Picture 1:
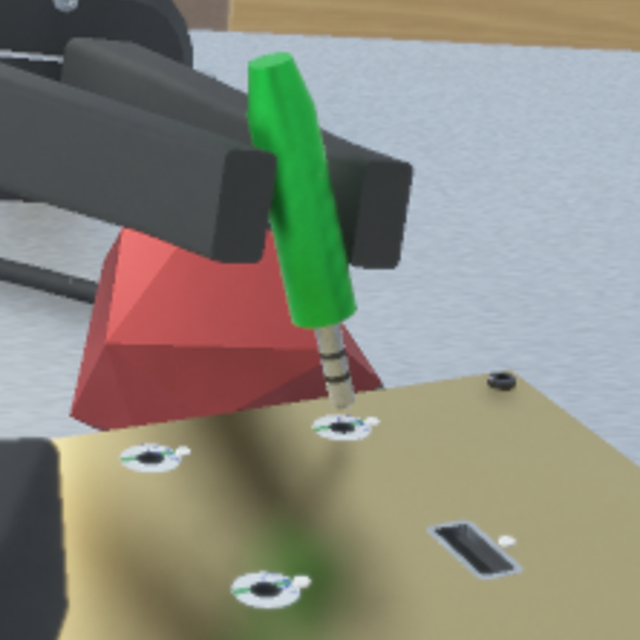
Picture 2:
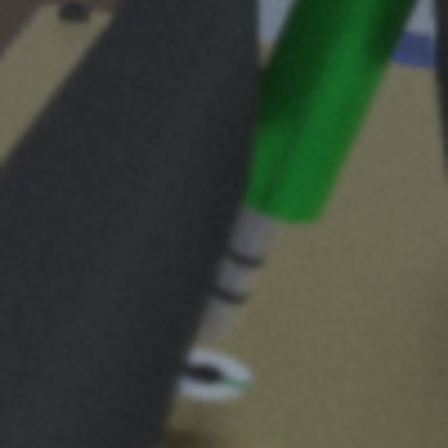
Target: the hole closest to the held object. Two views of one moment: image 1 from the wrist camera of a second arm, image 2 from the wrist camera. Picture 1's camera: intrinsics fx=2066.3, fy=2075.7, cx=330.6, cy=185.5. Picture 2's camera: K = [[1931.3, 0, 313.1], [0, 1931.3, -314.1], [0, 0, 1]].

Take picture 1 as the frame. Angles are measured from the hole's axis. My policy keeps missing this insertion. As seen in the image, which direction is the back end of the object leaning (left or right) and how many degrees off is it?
Left, 15 degrees
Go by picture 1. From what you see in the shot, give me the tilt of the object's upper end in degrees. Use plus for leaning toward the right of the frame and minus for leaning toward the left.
-15°
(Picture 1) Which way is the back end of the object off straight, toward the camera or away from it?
Toward the camera, by 2°.
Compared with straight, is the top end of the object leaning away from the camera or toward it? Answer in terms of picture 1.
Toward
